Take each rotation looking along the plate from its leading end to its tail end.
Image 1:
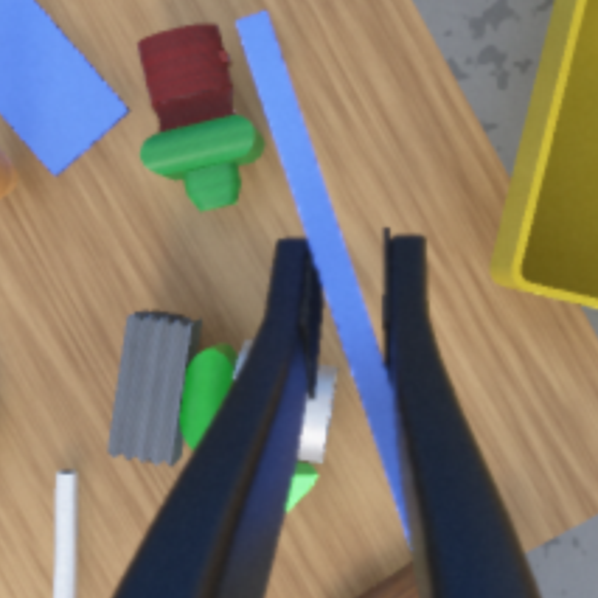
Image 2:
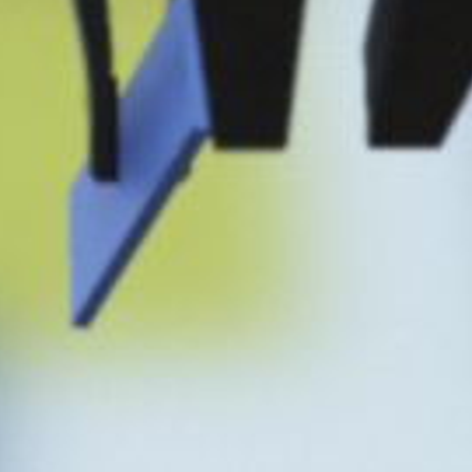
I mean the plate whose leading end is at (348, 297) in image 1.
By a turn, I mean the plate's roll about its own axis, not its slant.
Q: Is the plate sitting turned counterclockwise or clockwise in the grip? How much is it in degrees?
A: 17° clockwise
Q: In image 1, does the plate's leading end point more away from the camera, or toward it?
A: Away
